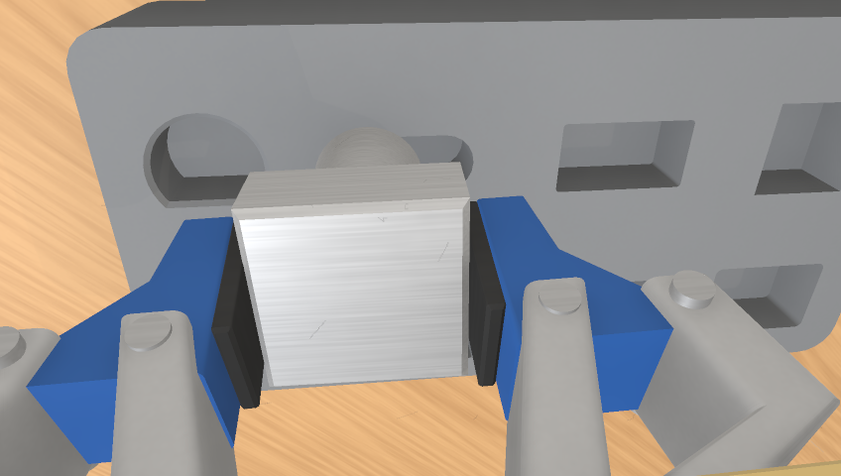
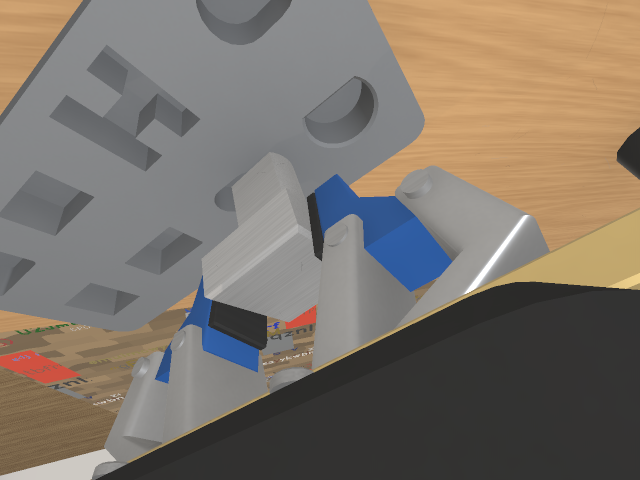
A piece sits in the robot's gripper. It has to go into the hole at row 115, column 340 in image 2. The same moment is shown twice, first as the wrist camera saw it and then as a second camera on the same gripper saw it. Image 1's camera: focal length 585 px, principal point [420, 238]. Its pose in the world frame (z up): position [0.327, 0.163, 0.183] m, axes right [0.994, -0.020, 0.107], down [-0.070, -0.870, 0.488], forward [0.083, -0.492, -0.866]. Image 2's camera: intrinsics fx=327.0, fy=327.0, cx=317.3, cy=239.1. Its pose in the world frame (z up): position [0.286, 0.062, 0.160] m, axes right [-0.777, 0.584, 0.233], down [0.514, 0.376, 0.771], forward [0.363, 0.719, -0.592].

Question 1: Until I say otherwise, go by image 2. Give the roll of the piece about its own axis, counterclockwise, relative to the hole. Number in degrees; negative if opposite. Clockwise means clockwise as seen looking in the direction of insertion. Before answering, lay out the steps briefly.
Across its tip, its midline runs from [243, 195] to [283, 159]
Matched to the hole, that would run from [242, 194] to [284, 159]
So it's rolled about 2° counterclockwise
So: 2

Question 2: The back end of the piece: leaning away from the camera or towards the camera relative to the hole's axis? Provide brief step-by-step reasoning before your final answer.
If it were straight, the piece would be seen about 41° from end-on
It's seen about 39° from end-on
Its back end leans 41 - 39 = 2° towards the camera, so its tip points away from the camera
So: Towards

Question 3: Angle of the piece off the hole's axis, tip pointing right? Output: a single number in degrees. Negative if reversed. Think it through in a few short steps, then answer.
Tip at [263, 177]
30 mm back along its center line: [283, 250]
If it were straight, that would be at [278, 254]
The difference has a component of 5.9 px right
At about 3.85 px/mm, that's 5.9 / 3.85 = 1.5 mm
Its back end leans asin(1.5 / 30) = 3° that way, so its tip points left
So: -3

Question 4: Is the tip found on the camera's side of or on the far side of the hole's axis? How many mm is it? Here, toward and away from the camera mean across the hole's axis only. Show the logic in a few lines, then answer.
Image 2: tip at [263, 177], hole at [340, 115]
Image 1: tip at [369, 176], hole at [207, 172]
Let g be the gap along the axis, d the offset away from image 2's camera, and s the offset to the right in image 2
s ≈ -28.1 mm
In image 2 it looks 4.3 mm out along the axis: 0.59 g + 0.79 d + 0.19 s = 4.3
In image 1 it looks -13.1 mm out along the axis: 0.44 g - 0.88 d + 0.17 s = -13.1
Solving: g = 2.2 mm, d = 10.6 mm
So: Far side, 10.6 mm

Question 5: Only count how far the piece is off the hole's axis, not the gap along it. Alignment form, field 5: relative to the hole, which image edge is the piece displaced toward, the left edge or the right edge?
Left edge
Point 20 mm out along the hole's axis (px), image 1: [181, 222]
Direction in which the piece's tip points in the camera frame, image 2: [-0.28, -0.74, 0.62]
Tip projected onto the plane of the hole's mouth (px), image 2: [262, 172]
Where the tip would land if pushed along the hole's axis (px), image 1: [368, 171]

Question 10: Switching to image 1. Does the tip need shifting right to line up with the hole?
No

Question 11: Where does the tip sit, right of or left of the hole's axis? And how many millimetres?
Right, 29.0 mm
